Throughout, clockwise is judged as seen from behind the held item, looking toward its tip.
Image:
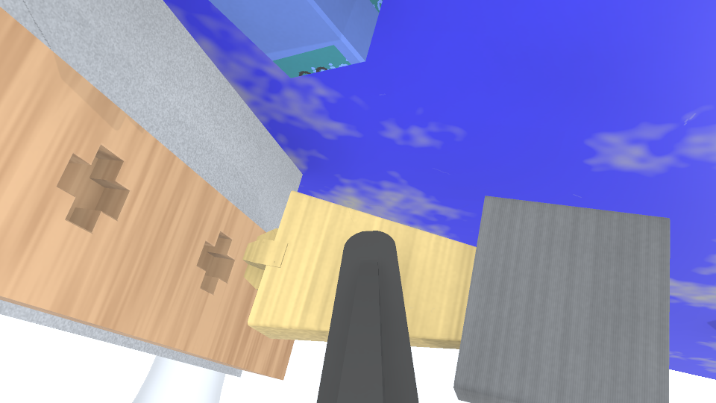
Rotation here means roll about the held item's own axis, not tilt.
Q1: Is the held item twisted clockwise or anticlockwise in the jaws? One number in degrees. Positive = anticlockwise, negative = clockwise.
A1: 24
